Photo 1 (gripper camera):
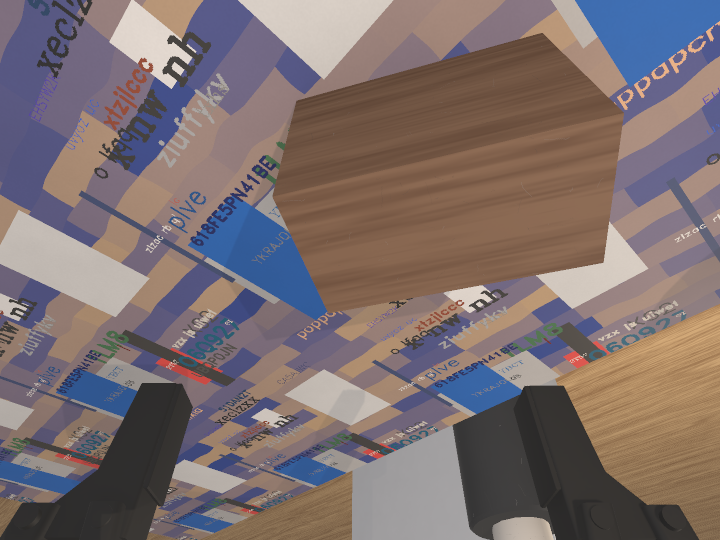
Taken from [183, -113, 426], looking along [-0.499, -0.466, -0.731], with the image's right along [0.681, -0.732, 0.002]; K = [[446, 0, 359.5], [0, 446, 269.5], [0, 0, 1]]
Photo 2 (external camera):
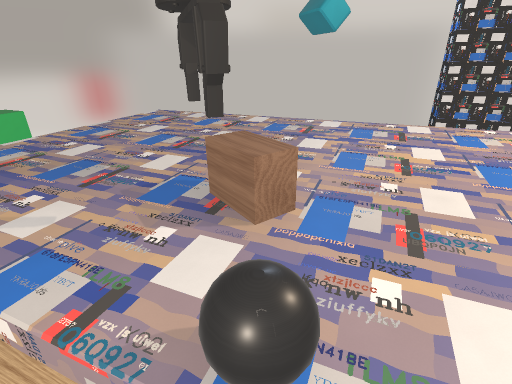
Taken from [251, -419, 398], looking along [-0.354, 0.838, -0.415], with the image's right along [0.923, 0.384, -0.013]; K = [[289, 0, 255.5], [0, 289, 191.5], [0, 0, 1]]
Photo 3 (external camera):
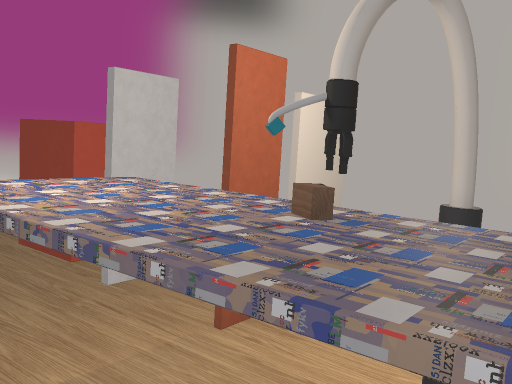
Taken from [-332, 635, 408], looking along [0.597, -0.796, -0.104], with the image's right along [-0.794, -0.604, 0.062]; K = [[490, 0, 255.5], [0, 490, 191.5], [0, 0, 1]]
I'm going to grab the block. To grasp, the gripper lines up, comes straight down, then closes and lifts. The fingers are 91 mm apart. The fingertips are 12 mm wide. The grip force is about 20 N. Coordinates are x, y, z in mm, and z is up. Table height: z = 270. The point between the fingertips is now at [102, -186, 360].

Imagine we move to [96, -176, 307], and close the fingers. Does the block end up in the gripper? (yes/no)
no

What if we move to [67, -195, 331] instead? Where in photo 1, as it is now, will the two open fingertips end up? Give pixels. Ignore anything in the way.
[185, 373] and [431, 374]

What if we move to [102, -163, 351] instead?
[120, 334] and [462, 337]

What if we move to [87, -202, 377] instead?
[197, 490] and [522, 491]

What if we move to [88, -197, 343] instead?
[210, 380] and [487, 382]
